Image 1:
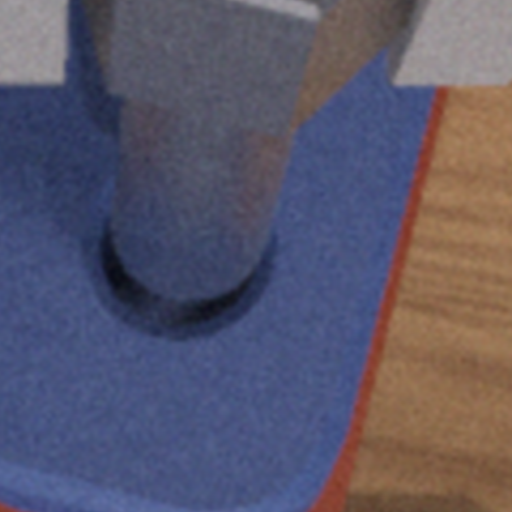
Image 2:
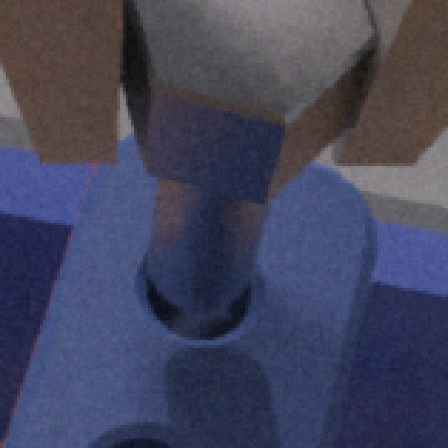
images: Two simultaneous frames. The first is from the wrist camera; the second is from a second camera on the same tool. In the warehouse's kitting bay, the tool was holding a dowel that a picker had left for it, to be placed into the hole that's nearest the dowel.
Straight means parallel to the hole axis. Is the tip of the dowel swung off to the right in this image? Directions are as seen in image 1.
No.

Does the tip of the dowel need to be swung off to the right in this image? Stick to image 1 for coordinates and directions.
Yes.

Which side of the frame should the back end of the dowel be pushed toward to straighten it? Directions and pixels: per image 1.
Left

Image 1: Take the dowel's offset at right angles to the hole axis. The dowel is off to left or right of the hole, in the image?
Right

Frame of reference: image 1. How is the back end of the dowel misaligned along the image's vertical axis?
Tilted up

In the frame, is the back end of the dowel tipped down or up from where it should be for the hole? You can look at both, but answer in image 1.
up

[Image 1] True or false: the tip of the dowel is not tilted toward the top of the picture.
True
